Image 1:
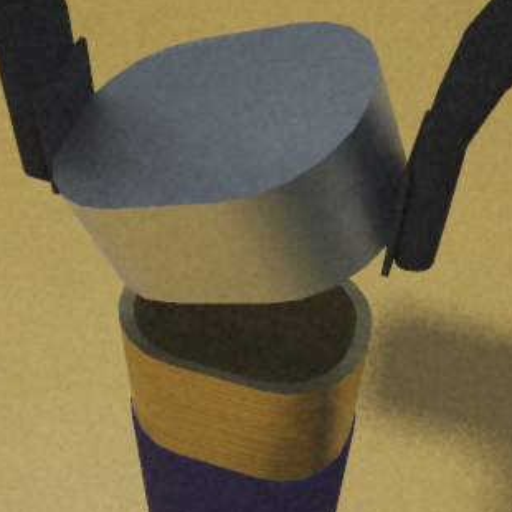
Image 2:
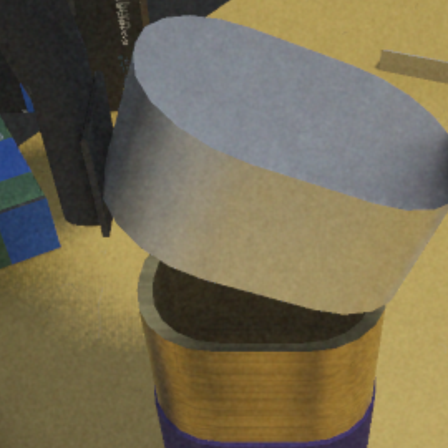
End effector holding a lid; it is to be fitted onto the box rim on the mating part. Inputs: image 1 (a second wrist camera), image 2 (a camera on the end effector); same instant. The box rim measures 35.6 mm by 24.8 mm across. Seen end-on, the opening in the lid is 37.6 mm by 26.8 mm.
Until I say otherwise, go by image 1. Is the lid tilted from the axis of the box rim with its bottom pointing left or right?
Right
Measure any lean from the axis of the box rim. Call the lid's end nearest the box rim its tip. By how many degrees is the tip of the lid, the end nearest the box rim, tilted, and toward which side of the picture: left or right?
22° to the right
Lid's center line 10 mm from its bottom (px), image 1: (225, 155)
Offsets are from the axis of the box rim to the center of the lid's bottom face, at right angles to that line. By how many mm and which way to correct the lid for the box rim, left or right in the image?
1.0 mm left
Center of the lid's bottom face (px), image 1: (254, 215)
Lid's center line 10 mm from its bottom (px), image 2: (287, 154)
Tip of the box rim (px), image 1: (244, 310)
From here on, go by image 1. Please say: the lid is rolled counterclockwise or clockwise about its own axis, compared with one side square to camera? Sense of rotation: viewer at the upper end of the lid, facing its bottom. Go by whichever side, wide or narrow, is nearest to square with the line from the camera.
Clockwise
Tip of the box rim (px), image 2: (262, 283)
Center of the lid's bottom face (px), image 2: (259, 219)
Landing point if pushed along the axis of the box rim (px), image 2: (261, 299)
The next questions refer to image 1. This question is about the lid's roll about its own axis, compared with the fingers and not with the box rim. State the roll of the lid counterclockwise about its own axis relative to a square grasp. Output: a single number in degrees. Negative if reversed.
1
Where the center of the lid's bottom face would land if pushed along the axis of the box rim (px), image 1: (252, 295)
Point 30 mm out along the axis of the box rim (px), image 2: (257, 101)
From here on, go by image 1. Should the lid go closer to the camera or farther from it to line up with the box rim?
Closer
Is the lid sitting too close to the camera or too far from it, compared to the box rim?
Too far
